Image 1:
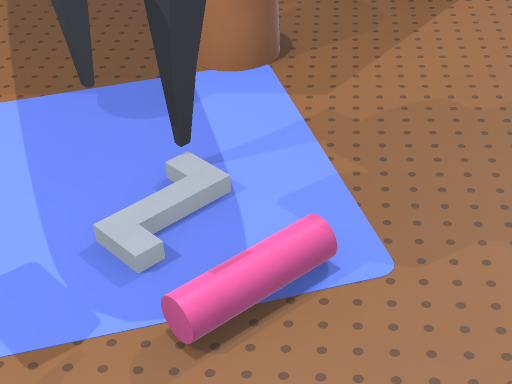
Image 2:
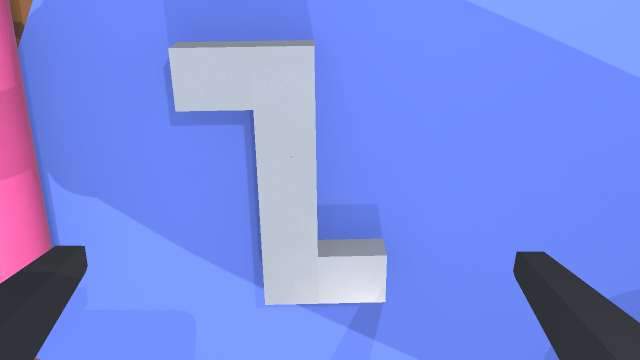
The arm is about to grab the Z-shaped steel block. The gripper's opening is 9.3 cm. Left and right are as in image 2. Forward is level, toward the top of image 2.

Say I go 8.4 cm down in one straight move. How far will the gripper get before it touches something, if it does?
About 7.5 cm
